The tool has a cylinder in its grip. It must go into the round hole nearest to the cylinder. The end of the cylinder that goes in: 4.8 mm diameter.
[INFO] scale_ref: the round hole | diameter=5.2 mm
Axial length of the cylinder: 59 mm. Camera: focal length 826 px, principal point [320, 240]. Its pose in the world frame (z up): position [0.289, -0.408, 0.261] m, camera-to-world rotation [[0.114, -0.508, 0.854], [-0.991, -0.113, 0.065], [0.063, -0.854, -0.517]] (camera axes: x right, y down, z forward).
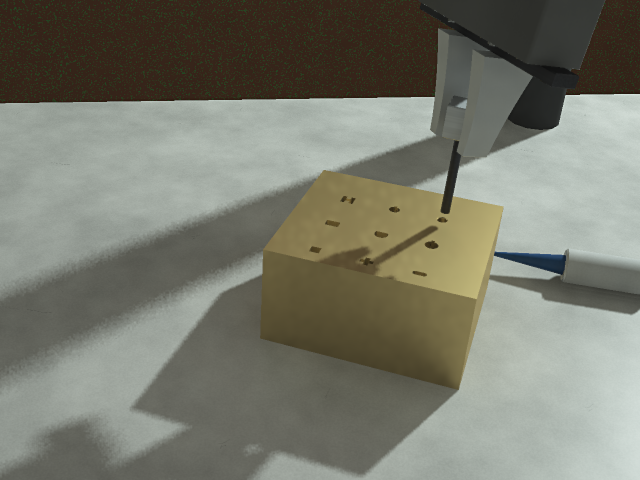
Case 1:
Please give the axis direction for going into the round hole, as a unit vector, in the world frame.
[0.00, 0.00, -1.00]
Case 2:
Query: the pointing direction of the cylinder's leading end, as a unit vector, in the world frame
[-0.01, 0.03, -1.00]
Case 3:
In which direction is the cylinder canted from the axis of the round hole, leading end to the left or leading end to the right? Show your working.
Leading end at [445, 211]
50 mm back along its center line: [463, 120]
If it were straight, that would be at [459, 120]
The difference has a component of 3.4 px to the right
At about 2.11 px/mm, that's 3.4 / 2.11 = 1.6 mm
Its upper end leans asin(1.6 / 50) = 2° that way, so its leading end points to the left
So: Left
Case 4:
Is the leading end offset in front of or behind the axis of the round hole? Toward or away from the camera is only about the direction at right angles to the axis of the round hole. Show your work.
Leading end at [445, 211], round hole at [442, 219]
Gap along the axis ≈ 6.4 mm
Pushed straight in, it lands at [443, 222]
Its miss has a component of 2.5 px toward the viewer
Scale that way ≈ 0.94 px/mm
Offset = 2.5 / 0.94 = 2.7 mm
So: In front
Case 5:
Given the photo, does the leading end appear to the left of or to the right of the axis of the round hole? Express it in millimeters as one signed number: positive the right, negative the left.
0.8
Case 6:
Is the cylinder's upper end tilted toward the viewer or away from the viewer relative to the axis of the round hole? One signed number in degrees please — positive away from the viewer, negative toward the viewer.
1
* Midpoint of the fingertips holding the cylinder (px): [457, 144]
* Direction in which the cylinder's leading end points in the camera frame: [-0.10, 0.86, 0.51]
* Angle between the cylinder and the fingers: 7°
